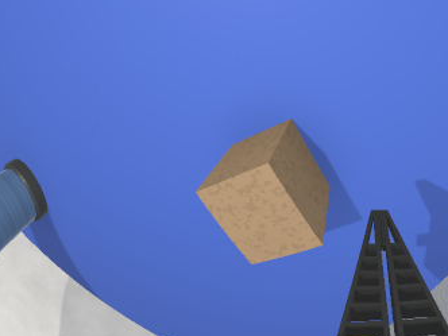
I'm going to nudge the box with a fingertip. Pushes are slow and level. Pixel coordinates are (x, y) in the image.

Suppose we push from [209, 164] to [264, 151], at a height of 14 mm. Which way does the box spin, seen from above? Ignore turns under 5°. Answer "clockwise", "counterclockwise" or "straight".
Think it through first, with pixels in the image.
In the image, it goes mostly right.
The center of mass is at [270, 190]. Projected to the push's height, it's at [276, 175].
The push's line passes above the center of mass.
Pushing right, above the center of mass, turns it clockwise.
Answer: clockwise
